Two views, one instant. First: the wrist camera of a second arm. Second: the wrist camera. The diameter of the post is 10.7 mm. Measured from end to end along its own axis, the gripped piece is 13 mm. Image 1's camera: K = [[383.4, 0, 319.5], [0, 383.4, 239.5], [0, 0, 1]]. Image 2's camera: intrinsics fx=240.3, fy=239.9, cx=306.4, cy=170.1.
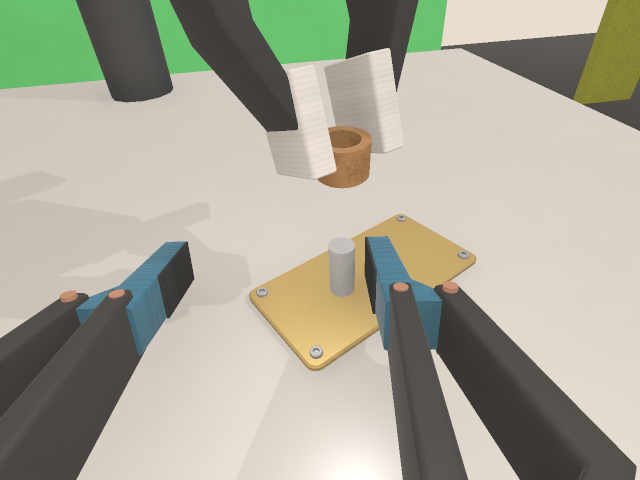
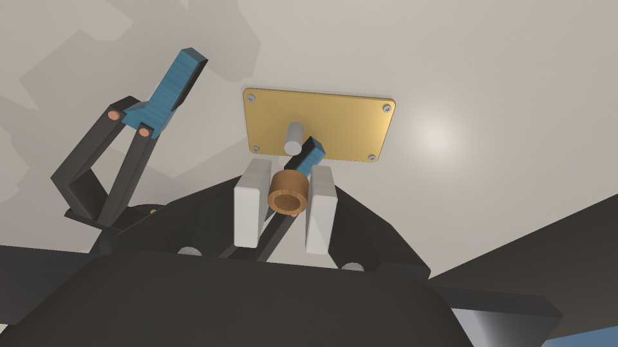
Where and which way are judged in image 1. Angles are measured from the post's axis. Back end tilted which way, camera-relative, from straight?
Toward the camera.
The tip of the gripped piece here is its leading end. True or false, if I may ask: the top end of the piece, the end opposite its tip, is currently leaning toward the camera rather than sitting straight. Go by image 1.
True
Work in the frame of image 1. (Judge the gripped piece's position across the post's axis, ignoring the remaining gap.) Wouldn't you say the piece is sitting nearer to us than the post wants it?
No
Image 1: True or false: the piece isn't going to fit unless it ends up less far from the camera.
True
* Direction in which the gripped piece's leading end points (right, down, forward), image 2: [0.07, -0.70, 0.71]
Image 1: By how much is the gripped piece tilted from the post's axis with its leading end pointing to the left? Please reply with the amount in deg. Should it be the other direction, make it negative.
1
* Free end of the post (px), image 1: [341, 245]
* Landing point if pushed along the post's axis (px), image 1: [343, 242]
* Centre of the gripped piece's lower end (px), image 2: [290, 182]
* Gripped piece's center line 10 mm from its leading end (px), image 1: [342, 147]
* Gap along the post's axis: 31.1 mm
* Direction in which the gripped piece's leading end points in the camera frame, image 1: [0.03, 0.75, 0.66]
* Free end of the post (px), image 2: [292, 148]
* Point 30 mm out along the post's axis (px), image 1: [340, 178]
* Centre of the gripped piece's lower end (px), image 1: [342, 173]
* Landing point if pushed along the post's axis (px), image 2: [295, 147]
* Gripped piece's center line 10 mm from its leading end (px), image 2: [288, 197]
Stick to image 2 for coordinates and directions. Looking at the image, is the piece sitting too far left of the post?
No
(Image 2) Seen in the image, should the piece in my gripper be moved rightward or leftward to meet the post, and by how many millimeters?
Leftward, 1.5 mm
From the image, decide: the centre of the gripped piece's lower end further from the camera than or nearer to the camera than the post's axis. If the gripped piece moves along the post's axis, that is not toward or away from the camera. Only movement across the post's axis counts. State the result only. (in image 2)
Nearer
